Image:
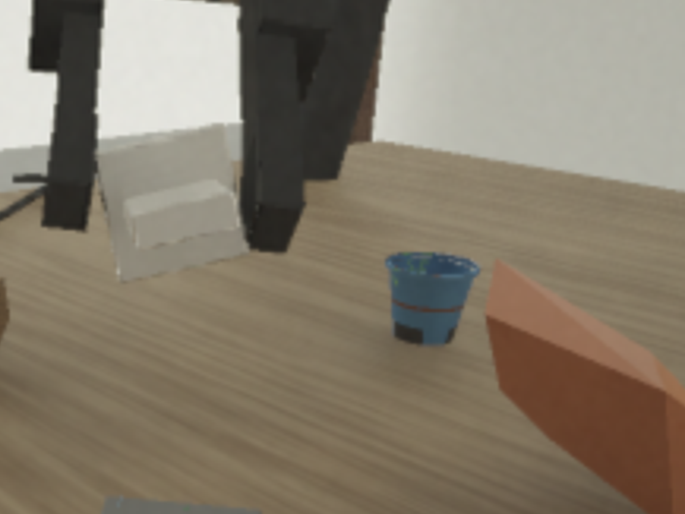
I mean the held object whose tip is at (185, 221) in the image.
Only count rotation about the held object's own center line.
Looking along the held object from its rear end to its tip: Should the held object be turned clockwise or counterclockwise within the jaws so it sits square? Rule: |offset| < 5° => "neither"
counterclockwise
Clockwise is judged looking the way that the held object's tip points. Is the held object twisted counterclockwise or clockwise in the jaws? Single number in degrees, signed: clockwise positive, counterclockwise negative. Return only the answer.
19.6
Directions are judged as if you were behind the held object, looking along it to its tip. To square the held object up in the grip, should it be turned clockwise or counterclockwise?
counterclockwise
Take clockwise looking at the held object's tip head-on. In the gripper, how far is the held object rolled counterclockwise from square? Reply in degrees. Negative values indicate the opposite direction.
19.6
